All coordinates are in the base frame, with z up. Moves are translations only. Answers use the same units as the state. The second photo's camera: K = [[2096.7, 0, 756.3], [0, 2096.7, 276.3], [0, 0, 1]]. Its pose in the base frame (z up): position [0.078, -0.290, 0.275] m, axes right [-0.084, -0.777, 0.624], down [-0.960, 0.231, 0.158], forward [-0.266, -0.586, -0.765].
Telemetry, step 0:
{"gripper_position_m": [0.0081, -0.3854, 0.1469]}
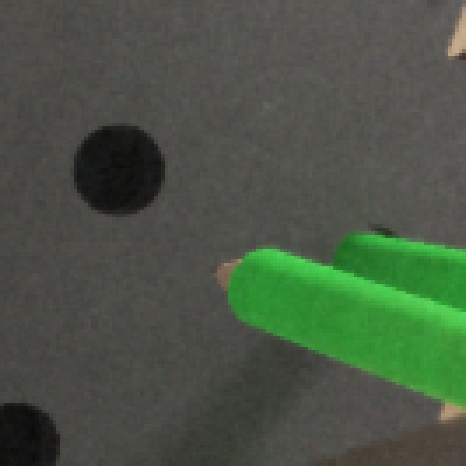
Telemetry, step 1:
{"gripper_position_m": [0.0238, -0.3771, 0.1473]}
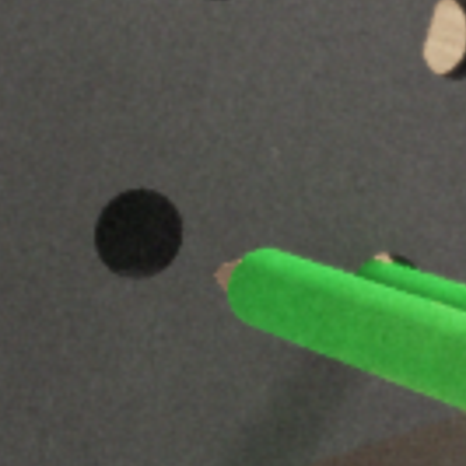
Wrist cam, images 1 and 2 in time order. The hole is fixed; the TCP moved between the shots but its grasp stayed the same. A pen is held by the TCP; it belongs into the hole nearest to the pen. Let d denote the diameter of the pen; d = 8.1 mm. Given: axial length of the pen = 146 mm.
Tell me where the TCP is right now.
[0.0238, -0.3771, 0.1473]
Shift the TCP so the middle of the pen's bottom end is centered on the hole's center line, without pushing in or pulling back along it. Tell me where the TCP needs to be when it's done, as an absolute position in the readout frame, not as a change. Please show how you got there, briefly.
Now at [0.0238, -0.3771, 0.1473]
Move by [0.0005, -0.0010, 0.0000]
x: 0.0238 + 0.0005 = 0.0243
y: -0.3771 - 0.0010 = -0.3781
z: 0.1473 + 0.0000 = 0.1473
Final answer: [0.0243, -0.3781, 0.1473]
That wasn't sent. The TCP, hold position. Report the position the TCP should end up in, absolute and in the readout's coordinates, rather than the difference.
[0.0238, -0.3771, 0.1473]
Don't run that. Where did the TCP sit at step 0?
[0.0081, -0.3854, 0.1469]
